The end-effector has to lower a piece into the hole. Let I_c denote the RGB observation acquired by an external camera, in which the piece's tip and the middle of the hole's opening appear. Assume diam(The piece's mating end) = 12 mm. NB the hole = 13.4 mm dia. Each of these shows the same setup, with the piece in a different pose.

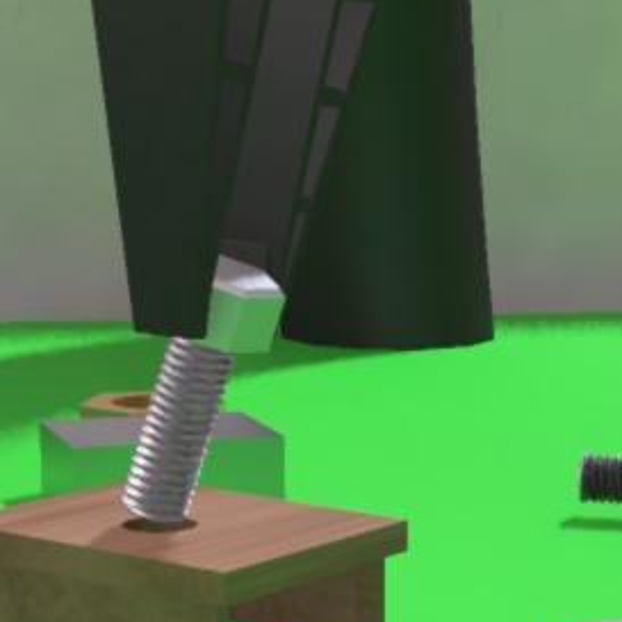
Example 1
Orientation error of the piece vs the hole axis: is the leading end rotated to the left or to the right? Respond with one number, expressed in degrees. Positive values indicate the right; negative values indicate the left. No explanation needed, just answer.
-16.7
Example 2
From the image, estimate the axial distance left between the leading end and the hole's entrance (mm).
2.9 mm

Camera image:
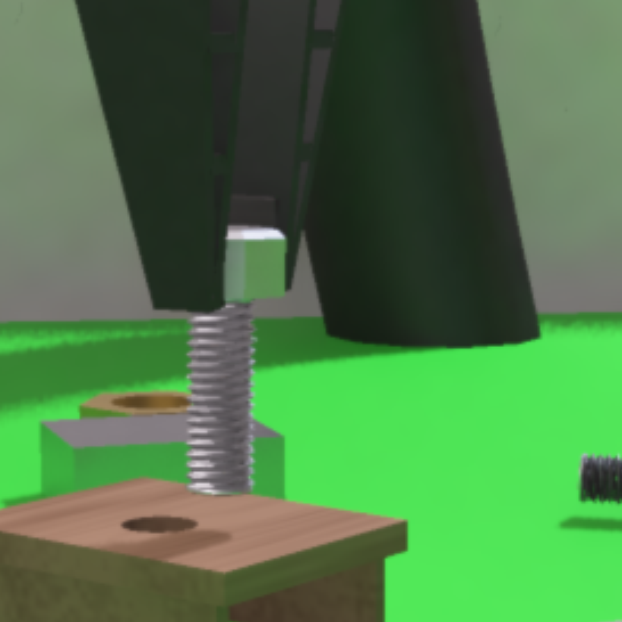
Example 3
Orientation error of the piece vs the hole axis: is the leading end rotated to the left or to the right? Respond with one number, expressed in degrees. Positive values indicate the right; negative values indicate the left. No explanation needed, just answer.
-1.3
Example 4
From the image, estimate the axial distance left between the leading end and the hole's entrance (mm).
7.2 mm

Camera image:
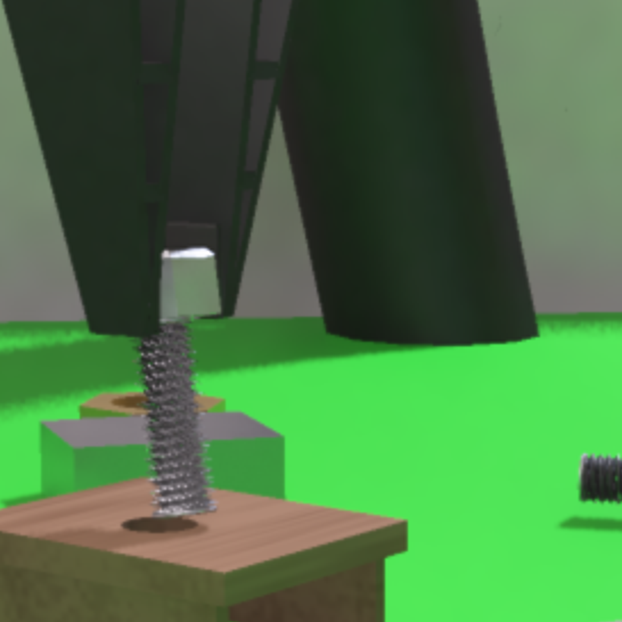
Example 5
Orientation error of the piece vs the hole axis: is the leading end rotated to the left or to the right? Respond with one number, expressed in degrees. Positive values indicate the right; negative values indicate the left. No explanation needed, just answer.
6.1
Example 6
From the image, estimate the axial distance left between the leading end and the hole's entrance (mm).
2.2 mm

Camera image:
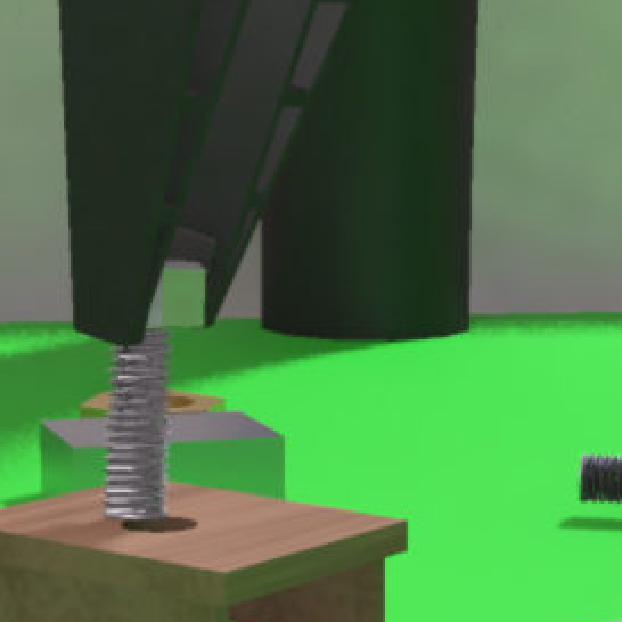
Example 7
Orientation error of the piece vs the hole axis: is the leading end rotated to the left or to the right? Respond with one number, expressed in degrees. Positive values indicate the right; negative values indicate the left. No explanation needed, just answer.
-3.4
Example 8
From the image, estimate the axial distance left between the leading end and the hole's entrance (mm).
0.8 mm

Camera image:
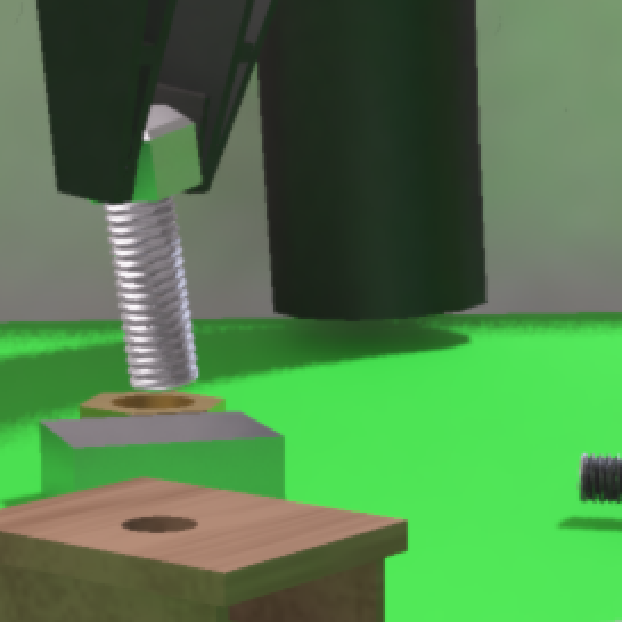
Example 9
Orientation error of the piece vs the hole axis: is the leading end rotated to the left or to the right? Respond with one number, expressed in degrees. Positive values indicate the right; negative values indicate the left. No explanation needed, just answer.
6.6
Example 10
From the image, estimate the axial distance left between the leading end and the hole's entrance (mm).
27.0 mm

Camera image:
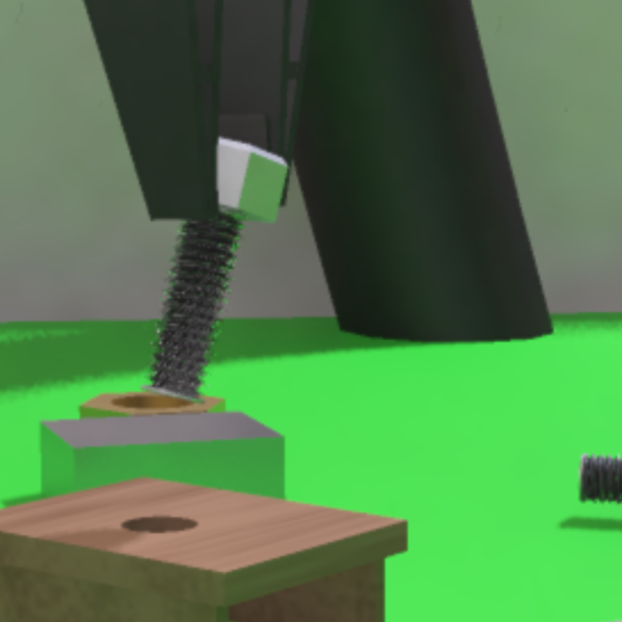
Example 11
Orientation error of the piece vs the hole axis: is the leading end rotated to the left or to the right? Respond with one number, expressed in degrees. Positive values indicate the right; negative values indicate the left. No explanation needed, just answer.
-13.7
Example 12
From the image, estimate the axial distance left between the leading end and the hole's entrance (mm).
21.9 mm

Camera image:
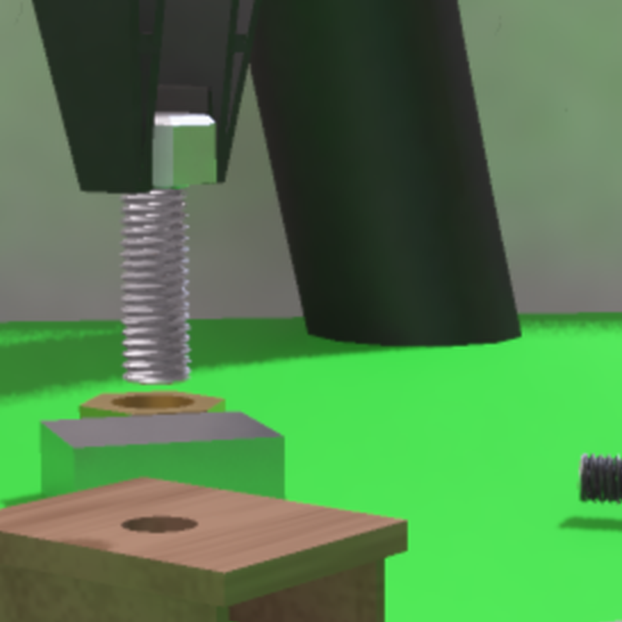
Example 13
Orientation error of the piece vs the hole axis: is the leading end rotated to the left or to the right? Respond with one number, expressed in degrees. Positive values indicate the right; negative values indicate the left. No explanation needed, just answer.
0.0
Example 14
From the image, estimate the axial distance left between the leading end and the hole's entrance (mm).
25.8 mm

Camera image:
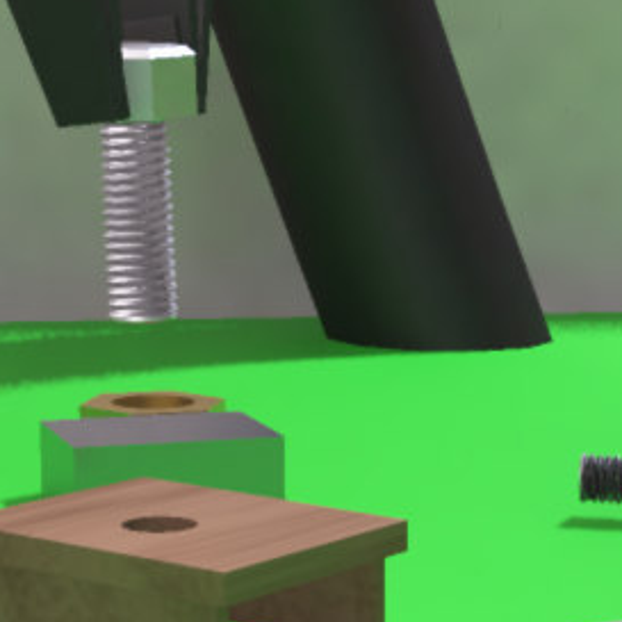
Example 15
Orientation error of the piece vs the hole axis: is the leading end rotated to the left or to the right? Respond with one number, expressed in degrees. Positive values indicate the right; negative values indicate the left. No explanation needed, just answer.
1.6
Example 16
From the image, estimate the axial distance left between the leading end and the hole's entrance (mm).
37.3 mm
